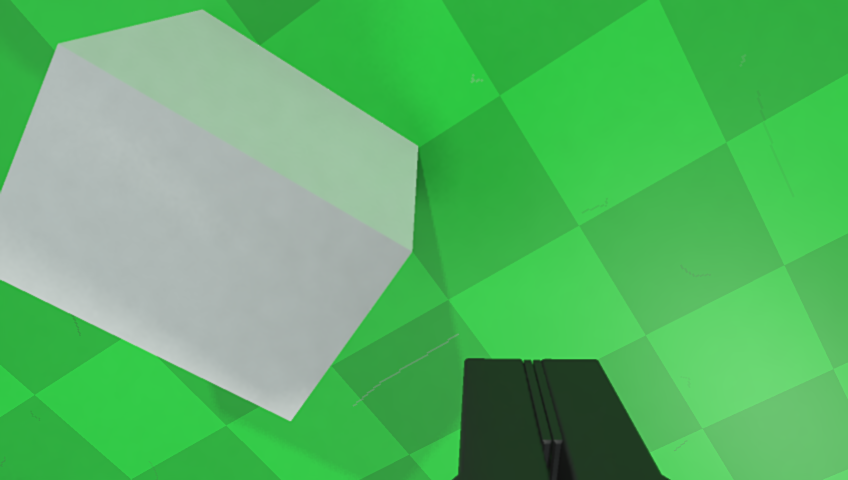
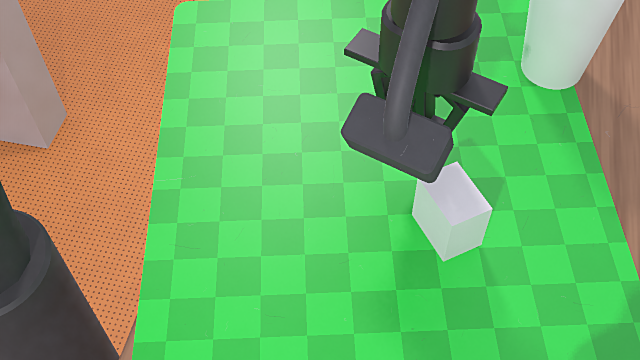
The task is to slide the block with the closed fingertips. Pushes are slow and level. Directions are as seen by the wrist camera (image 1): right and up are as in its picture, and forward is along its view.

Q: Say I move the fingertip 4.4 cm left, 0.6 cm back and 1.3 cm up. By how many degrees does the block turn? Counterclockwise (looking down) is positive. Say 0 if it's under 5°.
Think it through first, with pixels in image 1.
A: The push goes from (529, 387) to (249, 309).
In image 1, it goes mostly left.
The center of mass is at (241, 193). Projected to the push's height, it's at (223, 216).
The push's line passes below the center of mass.
Pushing left, below the center of mass, turns it clockwise.
Answer: -36

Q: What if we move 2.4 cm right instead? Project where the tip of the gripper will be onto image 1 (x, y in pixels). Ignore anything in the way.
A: (676, 387)

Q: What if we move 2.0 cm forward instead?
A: (511, 362)

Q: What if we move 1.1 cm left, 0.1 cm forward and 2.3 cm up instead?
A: (458, 247)
